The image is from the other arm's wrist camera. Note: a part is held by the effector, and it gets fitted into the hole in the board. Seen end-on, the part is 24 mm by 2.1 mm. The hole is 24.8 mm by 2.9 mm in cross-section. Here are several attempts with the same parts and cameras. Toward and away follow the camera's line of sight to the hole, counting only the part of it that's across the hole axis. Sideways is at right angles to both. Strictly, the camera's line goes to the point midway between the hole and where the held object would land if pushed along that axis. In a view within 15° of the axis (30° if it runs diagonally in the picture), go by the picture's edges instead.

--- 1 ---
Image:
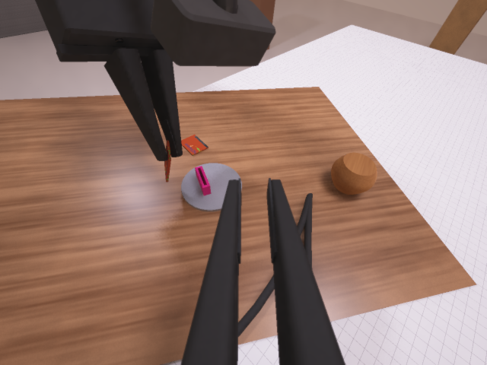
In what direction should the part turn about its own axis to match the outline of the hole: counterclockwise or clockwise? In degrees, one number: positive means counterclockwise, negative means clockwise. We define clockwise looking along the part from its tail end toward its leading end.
7
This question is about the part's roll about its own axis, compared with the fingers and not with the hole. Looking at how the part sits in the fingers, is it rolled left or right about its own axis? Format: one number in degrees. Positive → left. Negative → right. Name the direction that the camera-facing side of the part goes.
26
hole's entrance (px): [202, 176]

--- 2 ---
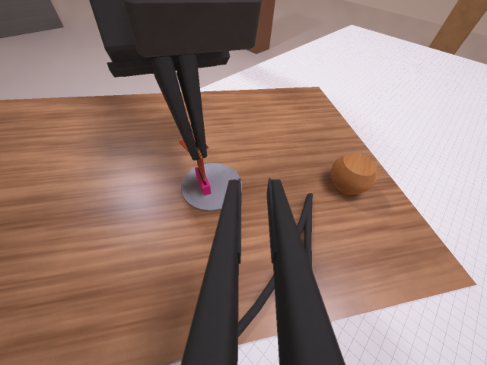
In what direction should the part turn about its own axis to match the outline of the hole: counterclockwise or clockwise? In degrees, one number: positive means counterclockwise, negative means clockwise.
0
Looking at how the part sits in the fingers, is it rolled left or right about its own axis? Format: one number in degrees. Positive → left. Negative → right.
0
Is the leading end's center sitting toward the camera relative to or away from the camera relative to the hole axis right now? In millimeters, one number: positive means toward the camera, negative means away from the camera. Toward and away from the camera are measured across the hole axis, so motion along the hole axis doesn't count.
0
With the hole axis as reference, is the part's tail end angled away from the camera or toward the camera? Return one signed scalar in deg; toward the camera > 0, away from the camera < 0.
0
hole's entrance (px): [202, 176]

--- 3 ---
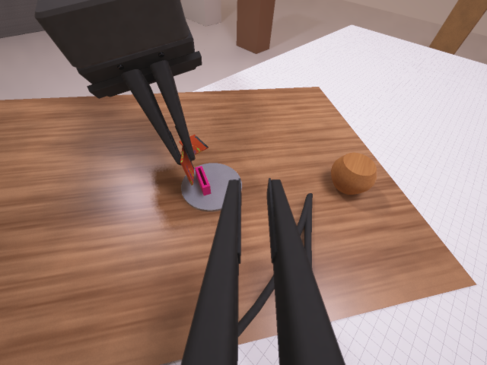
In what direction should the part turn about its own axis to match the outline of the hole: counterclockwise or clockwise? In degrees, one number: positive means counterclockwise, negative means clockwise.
16
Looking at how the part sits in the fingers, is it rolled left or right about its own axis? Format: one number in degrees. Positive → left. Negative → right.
16
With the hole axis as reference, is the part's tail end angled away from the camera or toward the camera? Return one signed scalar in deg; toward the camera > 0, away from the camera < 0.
-4
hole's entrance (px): [202, 176]

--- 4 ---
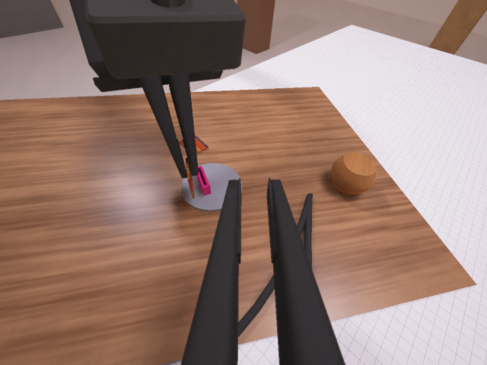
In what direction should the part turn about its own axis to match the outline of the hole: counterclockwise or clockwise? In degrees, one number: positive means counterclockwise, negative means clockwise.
10
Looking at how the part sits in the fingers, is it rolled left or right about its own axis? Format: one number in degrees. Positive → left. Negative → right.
8
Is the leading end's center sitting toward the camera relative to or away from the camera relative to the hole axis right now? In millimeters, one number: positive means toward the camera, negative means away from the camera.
15
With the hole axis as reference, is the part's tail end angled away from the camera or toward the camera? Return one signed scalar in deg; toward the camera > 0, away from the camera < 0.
4
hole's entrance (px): [202, 176]

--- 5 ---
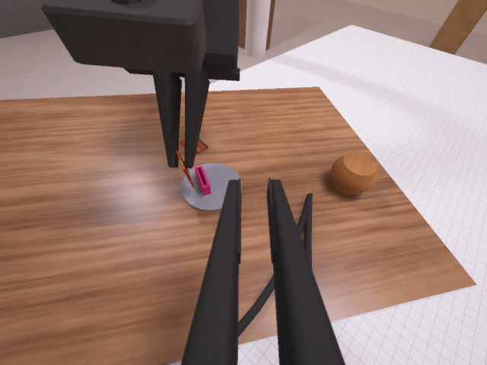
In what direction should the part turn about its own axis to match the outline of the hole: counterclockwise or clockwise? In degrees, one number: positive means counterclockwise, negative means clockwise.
-2
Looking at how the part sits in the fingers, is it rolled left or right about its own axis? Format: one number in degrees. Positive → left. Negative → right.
-26
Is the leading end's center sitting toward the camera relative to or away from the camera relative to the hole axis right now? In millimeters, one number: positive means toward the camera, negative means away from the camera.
2
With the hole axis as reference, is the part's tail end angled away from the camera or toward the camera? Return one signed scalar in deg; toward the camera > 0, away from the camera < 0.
5
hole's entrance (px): [202, 176]

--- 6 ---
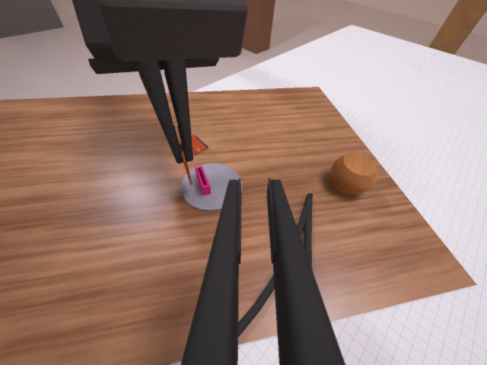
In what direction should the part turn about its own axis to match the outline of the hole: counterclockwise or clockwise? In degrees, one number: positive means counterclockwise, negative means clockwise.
4
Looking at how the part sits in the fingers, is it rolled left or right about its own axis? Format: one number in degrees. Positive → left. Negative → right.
4
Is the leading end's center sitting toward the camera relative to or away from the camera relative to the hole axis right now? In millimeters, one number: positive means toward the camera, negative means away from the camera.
2
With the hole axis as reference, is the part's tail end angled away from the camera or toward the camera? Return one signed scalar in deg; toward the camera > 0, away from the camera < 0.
-2
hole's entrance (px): [202, 176]

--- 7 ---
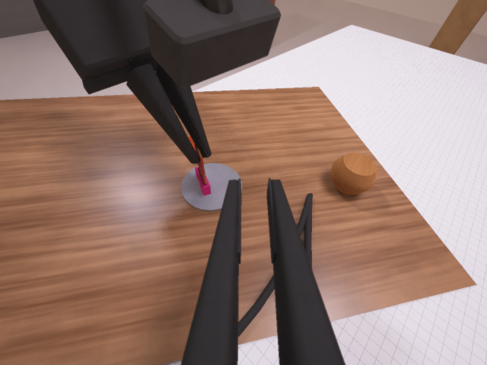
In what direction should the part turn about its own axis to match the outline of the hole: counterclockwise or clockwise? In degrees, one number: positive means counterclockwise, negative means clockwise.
1
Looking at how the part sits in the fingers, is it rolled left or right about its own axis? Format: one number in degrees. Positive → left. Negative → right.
21
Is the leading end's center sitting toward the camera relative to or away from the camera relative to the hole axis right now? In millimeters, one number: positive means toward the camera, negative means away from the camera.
3
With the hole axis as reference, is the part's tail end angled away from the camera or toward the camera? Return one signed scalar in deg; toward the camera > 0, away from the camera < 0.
-9
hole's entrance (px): [202, 176]

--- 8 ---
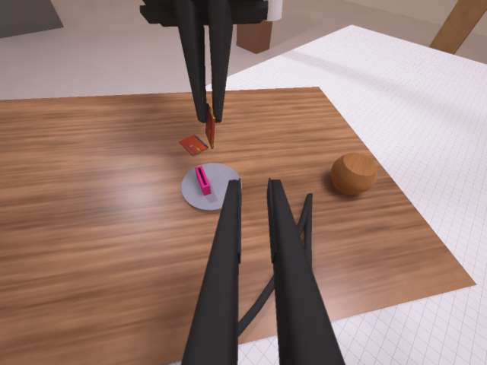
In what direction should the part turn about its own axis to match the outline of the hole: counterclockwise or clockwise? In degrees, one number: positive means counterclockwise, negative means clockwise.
4
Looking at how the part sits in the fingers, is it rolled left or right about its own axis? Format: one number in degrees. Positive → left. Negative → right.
-21
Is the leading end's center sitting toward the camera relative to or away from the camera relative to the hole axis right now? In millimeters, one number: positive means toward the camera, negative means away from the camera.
-11
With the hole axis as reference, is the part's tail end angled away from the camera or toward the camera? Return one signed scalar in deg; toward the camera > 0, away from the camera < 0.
-1
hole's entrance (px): [202, 176]
